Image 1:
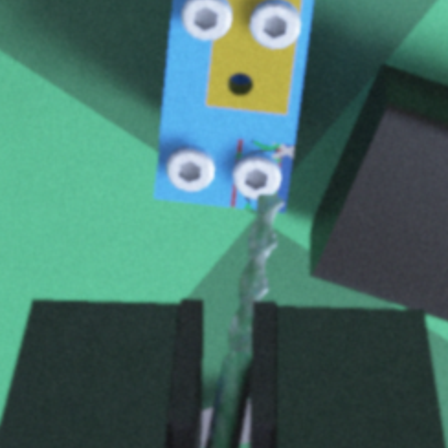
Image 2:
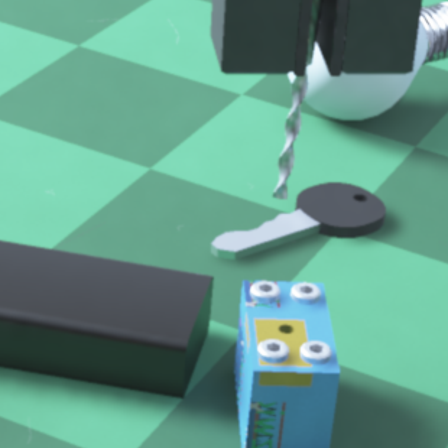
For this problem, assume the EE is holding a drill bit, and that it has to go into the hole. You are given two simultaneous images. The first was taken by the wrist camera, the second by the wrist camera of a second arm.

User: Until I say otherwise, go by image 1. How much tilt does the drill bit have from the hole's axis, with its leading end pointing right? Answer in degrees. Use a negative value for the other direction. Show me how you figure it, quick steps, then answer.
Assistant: Leading end at (270, 199)
30 mm back along its center line: (235, 380)
If it were straight, that would be at (261, 363)
The difference has a component of 24.9 px left
At about 11.03 px/mm, that's 24.9 / 11.03 = 2.3 mm
Its back end leans asin(2.3 / 30) = 4° that way, so its leading end points right
So: 4

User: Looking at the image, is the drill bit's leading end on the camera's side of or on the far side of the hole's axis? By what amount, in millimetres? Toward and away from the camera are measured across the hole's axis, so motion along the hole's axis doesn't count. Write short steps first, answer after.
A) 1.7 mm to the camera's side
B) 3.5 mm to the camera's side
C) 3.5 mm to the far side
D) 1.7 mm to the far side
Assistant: Image 1: leading end at (270, 199), hole at (240, 84)
Image 2: leading end at (279, 197), hole at (286, 329)
Let g be the gap along the axis, d the offset away from image 1's camera, and s the offset to the right in image 1
s ≈ 4.6 mm
In image 1 it looks 12.0 mm out along the axis: 0.43 g + 0.9 d - 0.02 s = 12.0
In image 2 it looks 24.9 mm out along the axis: 0.83 g + 0.55 d - 0.1 s = 24.9
Solving: g = 31.7 mm, d = -1.7 mm
So: A

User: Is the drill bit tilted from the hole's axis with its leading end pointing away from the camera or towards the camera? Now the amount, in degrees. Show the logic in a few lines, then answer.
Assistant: If it were straight, the drill bit would be seen about 30° from end-on
It's seen about 34° from end-on
Its back end leans 34 - 30 = 4° away from the camera, so its leading end points towards the camera
So: towards, 4°
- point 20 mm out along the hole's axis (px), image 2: (296, 245)
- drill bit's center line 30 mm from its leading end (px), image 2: (306, 50)
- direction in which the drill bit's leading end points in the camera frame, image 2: [-0.18, 0.86, 0.47]
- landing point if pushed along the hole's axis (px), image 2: (264, 334)
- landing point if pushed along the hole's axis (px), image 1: (277, 74)

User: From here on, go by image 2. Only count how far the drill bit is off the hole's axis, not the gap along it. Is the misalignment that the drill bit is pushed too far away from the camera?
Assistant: No

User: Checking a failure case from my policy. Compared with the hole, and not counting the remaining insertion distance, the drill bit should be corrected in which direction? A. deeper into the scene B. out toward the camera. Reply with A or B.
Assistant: A
